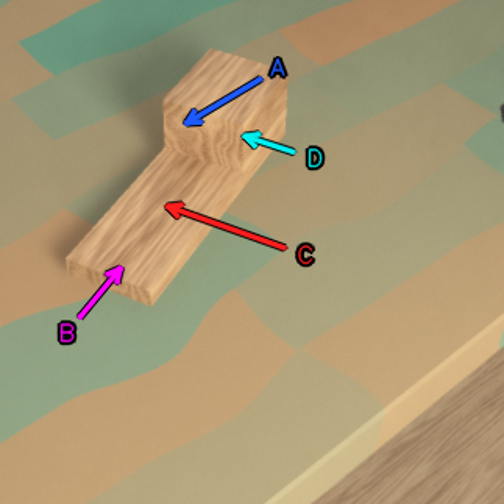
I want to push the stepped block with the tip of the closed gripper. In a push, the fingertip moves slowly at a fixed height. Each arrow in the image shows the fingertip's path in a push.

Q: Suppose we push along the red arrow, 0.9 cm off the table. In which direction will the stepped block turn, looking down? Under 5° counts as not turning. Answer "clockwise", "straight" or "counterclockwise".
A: clockwise
